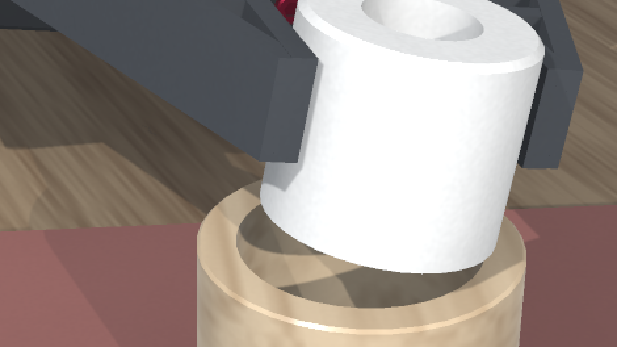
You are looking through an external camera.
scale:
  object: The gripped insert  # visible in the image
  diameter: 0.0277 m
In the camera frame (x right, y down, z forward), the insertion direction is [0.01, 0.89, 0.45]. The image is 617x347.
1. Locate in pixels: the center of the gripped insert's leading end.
x=377, y=215
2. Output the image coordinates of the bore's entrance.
x=360, y=241
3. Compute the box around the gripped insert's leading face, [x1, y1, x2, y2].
[260, 163, 495, 273]
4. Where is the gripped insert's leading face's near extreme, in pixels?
x=377, y=268
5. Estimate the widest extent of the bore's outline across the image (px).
249
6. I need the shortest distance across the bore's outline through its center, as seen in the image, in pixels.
125
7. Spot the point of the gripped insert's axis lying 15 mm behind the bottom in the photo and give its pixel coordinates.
x=404, y=96
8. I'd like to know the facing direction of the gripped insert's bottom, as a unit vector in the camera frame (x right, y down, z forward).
[-0.16, 0.91, 0.39]
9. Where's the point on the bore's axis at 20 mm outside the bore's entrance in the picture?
x=367, y=86
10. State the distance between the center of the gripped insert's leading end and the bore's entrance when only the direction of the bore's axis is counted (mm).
4
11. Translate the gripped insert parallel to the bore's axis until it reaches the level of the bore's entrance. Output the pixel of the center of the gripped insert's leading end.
x=376, y=245
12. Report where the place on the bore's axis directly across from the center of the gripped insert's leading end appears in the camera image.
x=361, y=211
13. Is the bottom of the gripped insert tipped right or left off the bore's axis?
left
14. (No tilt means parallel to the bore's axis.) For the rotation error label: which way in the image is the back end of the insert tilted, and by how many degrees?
Right, 9°
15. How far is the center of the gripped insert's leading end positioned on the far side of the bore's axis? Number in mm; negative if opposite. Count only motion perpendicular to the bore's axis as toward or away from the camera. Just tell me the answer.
-1
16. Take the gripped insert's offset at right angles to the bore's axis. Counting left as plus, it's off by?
-2 mm
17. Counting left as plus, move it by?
2 mm
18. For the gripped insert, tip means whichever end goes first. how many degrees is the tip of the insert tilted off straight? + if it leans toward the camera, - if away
+5°
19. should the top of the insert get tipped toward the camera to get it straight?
yes
